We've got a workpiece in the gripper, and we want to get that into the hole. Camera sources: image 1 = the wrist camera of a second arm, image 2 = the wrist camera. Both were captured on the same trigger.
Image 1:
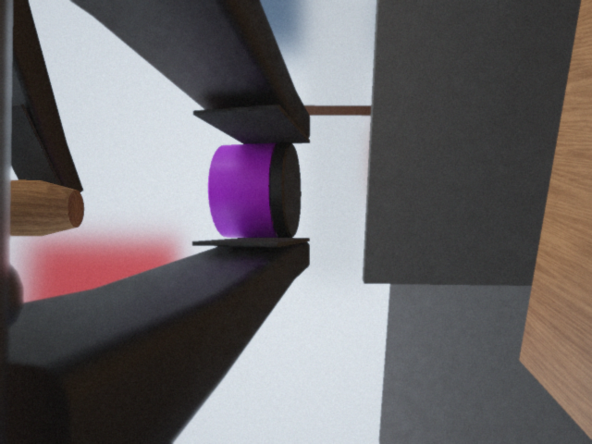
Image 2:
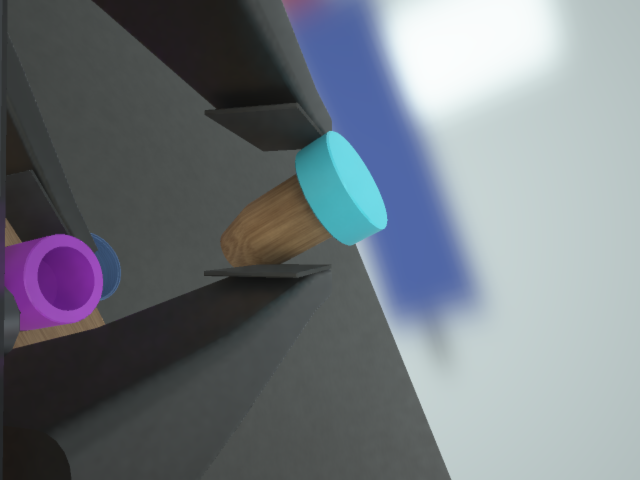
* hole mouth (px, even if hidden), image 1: (225, 191)
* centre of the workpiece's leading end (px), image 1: (76, 208)
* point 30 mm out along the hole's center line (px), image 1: (149, 192)
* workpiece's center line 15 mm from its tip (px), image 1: (36, 208)
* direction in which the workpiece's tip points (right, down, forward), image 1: [0.99, 0.00, 0.13]
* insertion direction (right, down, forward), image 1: [0.98, 0.00, -0.18]
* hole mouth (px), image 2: (68, 278)
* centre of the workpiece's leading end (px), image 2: (236, 250)
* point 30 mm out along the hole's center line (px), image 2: (135, 264)
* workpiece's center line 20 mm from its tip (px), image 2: (282, 224)
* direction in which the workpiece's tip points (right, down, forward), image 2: [-0.81, 0.44, 0.39]
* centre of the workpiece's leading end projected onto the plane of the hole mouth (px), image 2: (85, 280)
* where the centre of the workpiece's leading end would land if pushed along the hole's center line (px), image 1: (230, 207)

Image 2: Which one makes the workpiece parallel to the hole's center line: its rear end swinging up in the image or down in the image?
down

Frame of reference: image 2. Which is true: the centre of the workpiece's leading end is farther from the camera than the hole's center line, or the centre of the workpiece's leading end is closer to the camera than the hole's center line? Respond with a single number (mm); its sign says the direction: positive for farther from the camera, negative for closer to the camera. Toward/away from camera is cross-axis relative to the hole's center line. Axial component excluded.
7

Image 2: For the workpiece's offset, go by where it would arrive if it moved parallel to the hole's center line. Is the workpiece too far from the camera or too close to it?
Too far from the camera, by 7 mm.

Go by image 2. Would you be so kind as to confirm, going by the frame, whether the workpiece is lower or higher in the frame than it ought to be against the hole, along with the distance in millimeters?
Lower, 2 mm

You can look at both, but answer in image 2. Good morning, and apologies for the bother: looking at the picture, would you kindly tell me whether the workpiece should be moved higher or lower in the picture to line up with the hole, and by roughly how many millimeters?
Higher, by 2 mm

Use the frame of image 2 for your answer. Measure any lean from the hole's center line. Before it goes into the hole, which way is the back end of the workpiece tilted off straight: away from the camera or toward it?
The back end is tilted 8° toward the camera.

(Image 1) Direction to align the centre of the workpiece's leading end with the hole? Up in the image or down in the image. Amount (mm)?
6 mm up

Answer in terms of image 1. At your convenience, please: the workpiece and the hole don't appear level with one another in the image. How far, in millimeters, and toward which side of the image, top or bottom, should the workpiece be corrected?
Toward the top, 6 mm

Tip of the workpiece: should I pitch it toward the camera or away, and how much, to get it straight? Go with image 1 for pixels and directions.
Toward, 18°

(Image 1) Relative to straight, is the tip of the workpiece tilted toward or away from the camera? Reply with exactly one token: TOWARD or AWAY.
AWAY

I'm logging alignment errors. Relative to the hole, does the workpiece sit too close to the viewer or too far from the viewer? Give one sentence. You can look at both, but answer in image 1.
It sits too far from the viewer.
